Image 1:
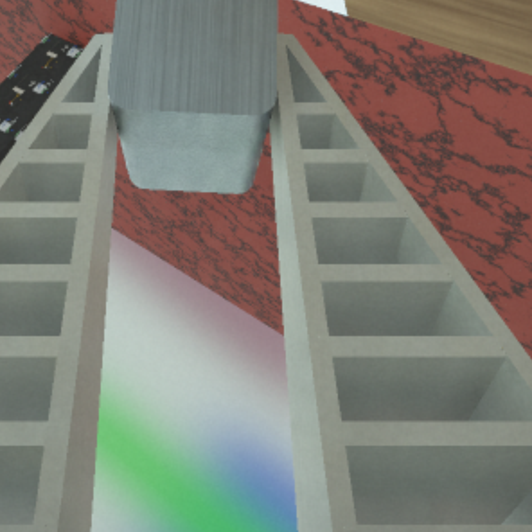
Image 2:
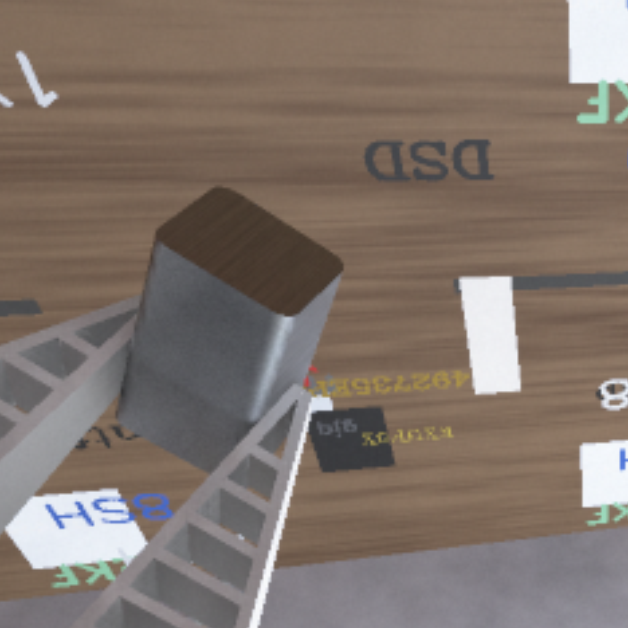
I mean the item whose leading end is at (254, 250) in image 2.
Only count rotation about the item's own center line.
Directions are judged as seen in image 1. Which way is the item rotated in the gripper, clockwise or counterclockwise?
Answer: clockwise
